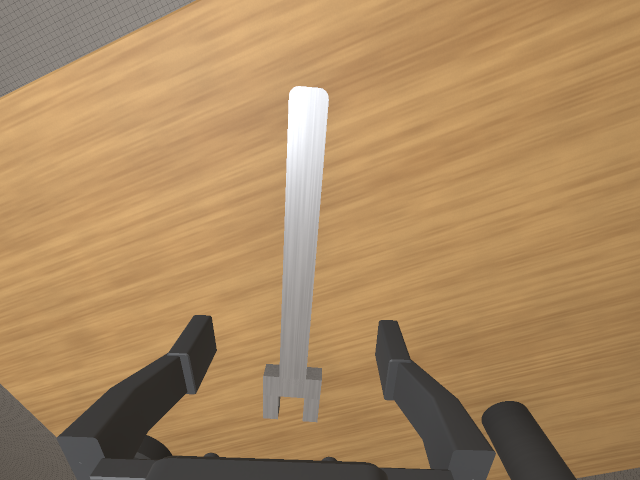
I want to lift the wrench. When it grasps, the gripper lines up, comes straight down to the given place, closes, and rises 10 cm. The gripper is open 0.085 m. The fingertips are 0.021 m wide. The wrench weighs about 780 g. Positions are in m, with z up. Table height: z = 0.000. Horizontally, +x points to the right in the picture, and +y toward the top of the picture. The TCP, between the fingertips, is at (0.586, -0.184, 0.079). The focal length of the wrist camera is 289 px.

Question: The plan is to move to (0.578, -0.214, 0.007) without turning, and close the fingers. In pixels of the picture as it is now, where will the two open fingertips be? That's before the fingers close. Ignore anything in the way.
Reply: (242, 302) and (349, 305)

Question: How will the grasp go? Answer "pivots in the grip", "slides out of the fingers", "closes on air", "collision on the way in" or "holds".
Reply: holds
